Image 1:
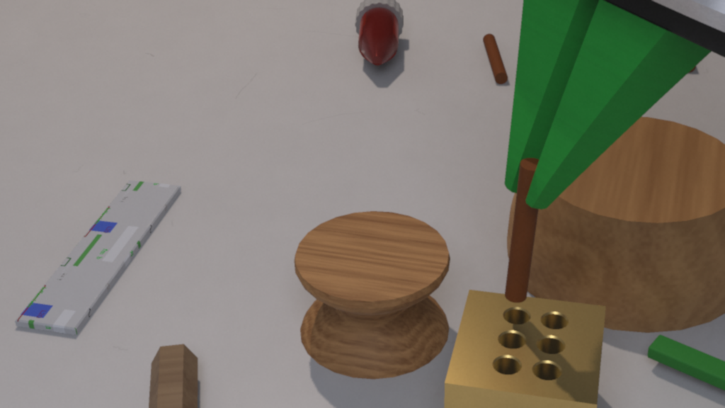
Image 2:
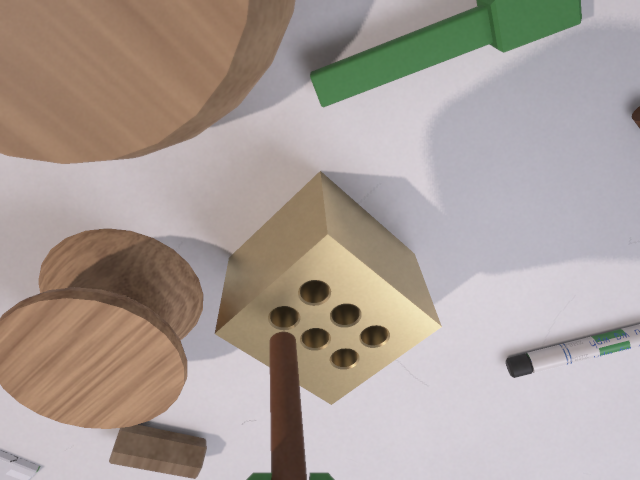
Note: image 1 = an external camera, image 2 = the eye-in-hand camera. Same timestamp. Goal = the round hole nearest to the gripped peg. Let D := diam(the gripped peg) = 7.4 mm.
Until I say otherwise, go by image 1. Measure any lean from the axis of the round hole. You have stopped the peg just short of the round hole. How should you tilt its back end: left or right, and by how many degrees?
Left, 3°

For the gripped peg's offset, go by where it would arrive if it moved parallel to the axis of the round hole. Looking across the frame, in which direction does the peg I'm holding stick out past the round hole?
To the left.

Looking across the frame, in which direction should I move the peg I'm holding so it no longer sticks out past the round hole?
To the right.

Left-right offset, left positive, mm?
0.8 mm
